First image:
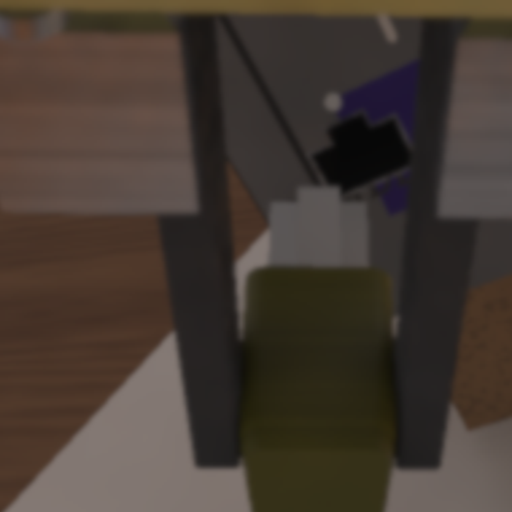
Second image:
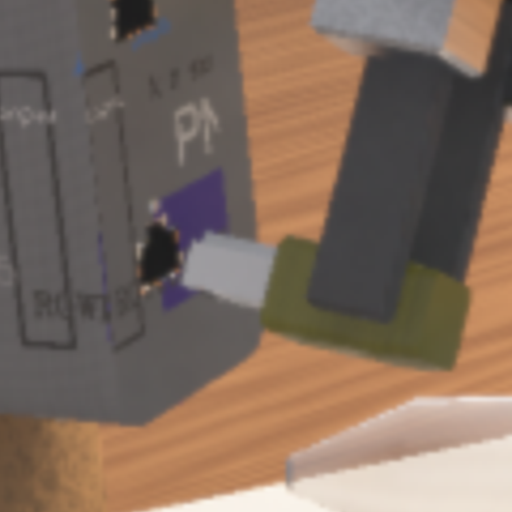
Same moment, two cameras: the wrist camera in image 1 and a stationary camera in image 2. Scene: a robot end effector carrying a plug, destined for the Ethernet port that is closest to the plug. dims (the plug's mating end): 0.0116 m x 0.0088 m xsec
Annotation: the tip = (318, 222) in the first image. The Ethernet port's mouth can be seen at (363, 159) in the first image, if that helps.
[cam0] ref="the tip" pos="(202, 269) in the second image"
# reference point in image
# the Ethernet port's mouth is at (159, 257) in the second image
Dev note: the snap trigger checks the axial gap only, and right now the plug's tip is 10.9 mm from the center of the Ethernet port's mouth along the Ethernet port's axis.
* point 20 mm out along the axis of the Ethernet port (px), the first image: (357, 253)
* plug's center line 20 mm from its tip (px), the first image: (318, 342)
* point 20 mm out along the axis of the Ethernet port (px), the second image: (272, 265)
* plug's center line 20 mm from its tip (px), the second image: (319, 295)
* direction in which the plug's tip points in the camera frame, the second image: [-0.85, -0.14, 0.51]
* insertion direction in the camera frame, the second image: [-0.84, 0.00, 0.54]
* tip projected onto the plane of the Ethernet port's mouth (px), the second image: (140, 265)
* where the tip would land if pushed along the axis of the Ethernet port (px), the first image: (323, 173)
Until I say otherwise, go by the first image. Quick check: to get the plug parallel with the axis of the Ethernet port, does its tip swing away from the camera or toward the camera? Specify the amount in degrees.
away, 7 deg
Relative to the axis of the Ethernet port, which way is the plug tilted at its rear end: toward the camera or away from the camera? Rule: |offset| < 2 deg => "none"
away
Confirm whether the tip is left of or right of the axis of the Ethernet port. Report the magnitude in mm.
left, 4.9 mm
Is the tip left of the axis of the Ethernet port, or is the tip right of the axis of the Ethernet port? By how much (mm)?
left, 4.9 mm
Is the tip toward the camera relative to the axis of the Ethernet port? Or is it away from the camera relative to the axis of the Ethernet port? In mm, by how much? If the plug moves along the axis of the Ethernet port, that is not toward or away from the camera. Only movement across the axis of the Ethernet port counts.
away, 2.5 mm
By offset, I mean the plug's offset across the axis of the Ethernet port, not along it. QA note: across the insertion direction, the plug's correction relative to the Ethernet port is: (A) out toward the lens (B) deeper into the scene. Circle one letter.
A
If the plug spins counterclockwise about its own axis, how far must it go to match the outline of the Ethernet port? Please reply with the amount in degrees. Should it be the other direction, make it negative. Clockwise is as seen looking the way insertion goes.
28
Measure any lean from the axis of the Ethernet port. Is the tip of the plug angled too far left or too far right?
Too far left
